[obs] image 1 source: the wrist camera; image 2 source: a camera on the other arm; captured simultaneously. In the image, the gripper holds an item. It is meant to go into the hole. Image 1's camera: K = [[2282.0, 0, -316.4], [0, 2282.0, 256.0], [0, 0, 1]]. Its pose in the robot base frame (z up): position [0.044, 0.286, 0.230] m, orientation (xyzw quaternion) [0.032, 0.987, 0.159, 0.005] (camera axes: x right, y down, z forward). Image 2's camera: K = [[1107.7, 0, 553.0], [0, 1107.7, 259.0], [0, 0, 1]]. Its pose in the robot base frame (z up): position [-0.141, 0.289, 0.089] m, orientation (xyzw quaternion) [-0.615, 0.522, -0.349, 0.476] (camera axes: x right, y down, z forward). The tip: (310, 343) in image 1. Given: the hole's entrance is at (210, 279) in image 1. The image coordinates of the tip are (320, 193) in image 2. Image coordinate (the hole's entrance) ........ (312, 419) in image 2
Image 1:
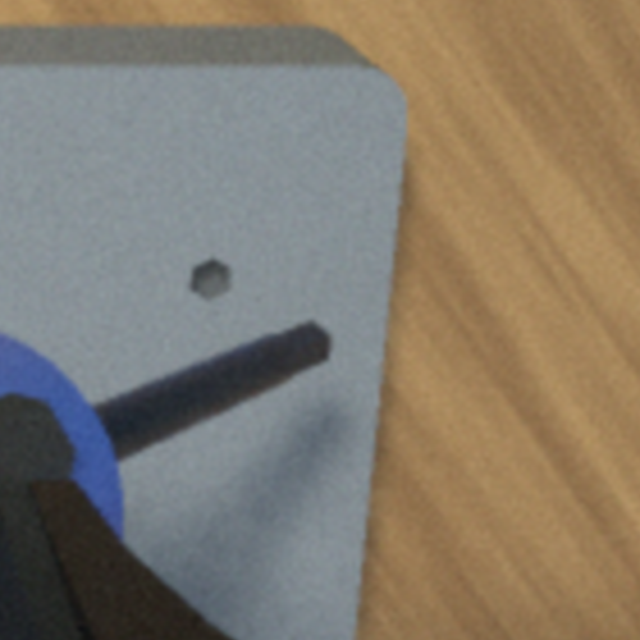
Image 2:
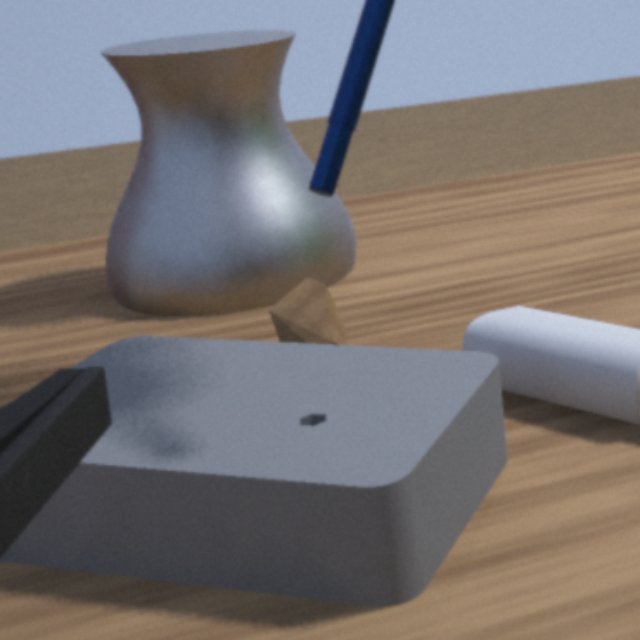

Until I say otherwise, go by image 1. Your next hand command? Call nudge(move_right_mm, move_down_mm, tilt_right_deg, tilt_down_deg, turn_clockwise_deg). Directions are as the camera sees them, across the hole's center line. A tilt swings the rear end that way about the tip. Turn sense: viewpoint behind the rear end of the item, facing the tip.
nudge(0.0, 6.4, 32, 10, 0)
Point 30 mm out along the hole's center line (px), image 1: (287, 393)
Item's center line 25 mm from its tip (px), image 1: (210, 387)
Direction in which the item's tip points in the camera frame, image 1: [0.52, -0.10, 0.85]
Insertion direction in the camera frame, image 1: [0.00, -0.31, 0.95]
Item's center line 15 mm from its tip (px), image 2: (351, 92)
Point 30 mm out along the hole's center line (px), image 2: (284, 227)
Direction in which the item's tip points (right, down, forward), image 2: [-0.25, 0.95, -0.18]
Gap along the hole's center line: 3.51 cm
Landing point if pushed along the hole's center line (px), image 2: (351, 422)
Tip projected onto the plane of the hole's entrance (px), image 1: (215, 217)
